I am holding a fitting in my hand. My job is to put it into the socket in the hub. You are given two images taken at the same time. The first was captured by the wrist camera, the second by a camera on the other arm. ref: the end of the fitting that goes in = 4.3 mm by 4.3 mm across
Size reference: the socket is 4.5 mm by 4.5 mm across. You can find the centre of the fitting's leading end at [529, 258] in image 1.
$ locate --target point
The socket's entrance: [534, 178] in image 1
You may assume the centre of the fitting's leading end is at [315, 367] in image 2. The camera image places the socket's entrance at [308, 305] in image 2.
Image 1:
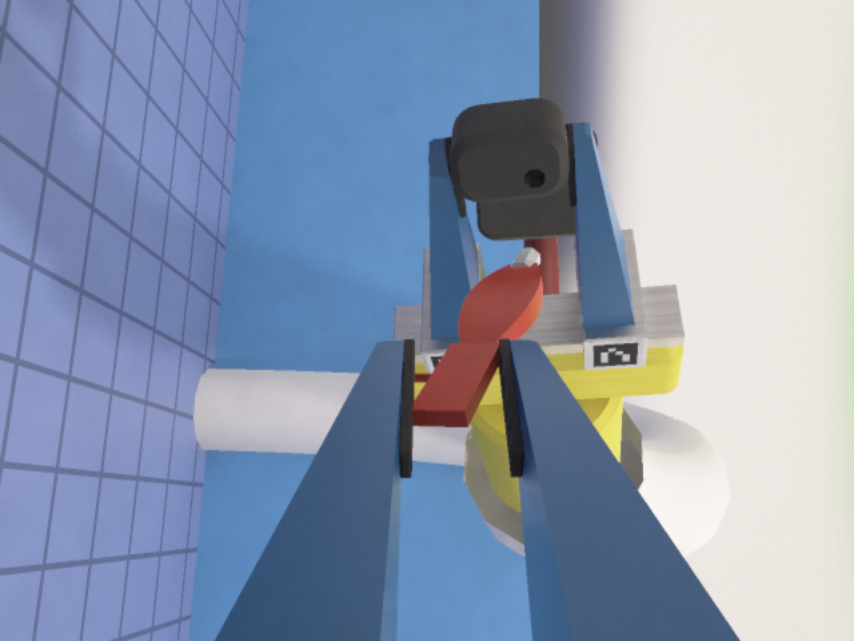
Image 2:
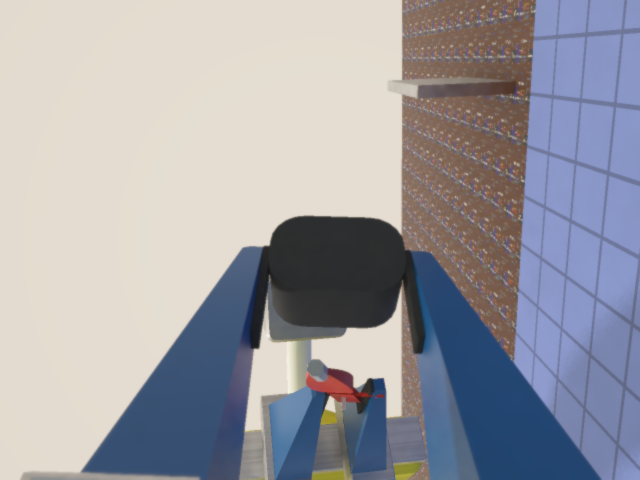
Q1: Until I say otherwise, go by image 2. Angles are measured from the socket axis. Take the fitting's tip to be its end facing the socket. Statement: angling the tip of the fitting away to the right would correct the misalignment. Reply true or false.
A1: true
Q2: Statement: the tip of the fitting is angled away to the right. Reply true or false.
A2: false
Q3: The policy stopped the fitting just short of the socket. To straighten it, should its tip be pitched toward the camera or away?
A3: Its tip should be pitched away from the camera.
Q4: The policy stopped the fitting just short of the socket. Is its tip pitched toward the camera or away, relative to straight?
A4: Its tip is pitched toward the camera.
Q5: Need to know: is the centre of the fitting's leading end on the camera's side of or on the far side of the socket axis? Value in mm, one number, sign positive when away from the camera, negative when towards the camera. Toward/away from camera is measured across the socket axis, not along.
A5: -1
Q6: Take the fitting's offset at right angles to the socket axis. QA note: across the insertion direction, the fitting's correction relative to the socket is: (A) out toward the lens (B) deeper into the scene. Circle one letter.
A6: B
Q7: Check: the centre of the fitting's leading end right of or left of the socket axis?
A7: Right
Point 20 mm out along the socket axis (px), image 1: [536, 229]
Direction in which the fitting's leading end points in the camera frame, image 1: [0.31, -0.43, 0.85]
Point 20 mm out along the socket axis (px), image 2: [308, 349]
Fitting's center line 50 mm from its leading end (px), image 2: [346, 395]
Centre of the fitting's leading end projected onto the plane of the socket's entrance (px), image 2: [316, 310]
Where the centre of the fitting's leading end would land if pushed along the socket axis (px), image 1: [527, 183]
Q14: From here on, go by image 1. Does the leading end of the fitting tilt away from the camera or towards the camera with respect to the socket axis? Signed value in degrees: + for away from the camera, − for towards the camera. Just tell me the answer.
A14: +14
